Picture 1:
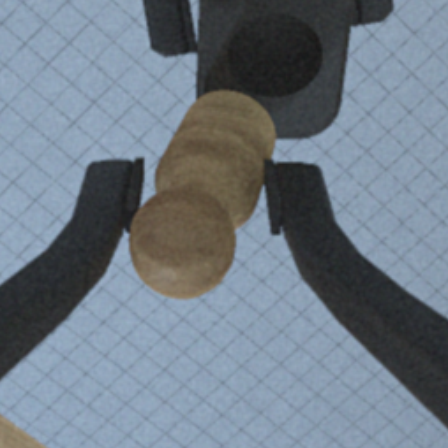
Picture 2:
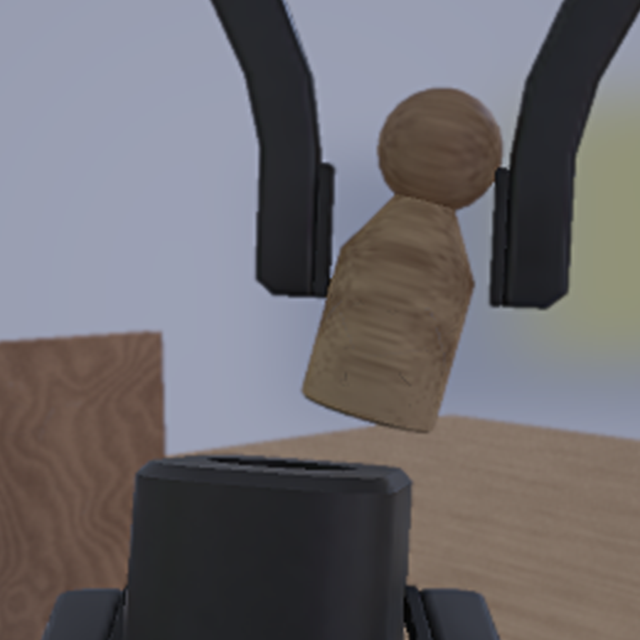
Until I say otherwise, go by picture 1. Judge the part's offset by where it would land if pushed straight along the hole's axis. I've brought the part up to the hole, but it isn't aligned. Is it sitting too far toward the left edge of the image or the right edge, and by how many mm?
The left edge, 9 mm
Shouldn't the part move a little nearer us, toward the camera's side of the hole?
Yes
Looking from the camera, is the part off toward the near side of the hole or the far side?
Far side
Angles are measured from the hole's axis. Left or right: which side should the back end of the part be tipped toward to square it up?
Right
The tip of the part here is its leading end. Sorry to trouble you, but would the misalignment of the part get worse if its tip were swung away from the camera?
Yes
